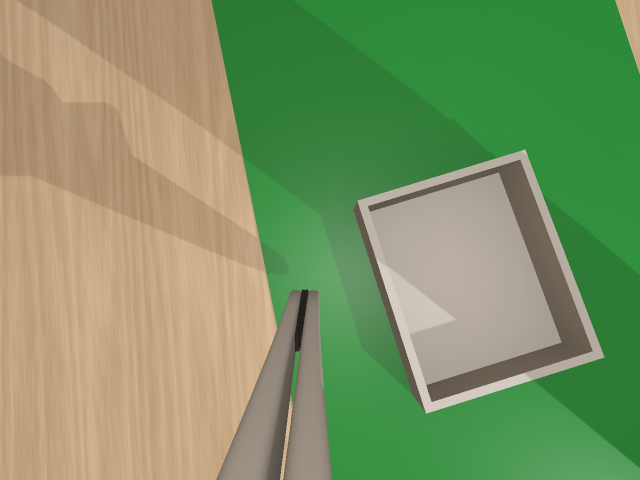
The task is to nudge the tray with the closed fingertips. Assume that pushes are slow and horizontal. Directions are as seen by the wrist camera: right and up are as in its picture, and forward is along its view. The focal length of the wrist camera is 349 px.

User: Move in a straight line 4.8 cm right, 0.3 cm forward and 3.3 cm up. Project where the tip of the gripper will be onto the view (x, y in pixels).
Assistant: (401, 230)

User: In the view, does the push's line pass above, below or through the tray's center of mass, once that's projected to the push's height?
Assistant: Above it

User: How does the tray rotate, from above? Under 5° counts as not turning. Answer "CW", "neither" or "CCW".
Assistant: CW
